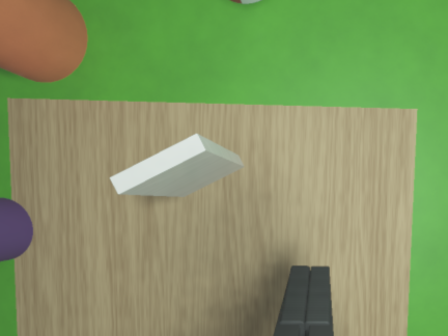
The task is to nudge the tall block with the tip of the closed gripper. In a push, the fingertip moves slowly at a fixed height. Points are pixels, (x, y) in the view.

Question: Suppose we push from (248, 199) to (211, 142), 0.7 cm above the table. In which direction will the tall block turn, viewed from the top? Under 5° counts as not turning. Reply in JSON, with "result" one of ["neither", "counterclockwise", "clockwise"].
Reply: {"result": "counterclockwise"}
